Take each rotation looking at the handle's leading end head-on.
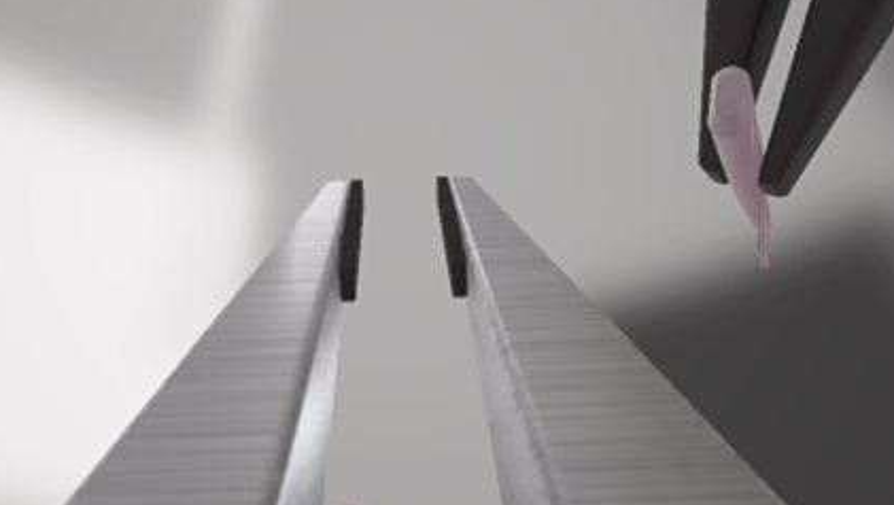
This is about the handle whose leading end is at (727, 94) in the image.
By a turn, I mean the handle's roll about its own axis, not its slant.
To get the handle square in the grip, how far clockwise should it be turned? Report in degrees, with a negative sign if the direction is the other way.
12.0
